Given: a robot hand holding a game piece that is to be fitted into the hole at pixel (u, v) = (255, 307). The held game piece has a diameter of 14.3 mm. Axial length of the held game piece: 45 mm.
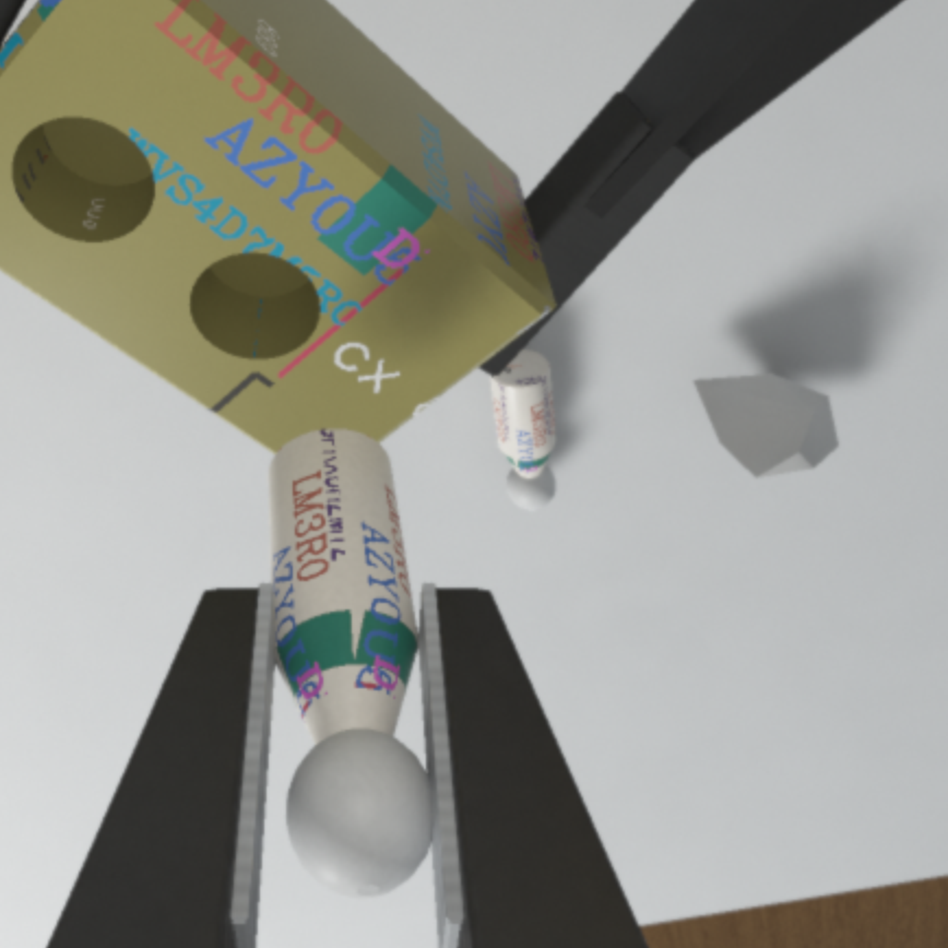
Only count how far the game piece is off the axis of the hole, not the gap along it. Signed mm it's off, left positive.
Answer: -10.0 mm

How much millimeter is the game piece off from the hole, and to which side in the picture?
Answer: 10.0 mm to the right

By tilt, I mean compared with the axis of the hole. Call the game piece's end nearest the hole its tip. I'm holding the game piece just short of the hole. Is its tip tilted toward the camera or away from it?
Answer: Toward the camera.

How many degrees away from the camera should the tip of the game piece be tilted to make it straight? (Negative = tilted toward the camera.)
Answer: 2.2°

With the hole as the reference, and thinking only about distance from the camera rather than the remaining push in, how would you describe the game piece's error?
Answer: Further from the camera than the target

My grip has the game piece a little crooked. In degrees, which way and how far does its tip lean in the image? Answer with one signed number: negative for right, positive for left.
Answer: 4.9°
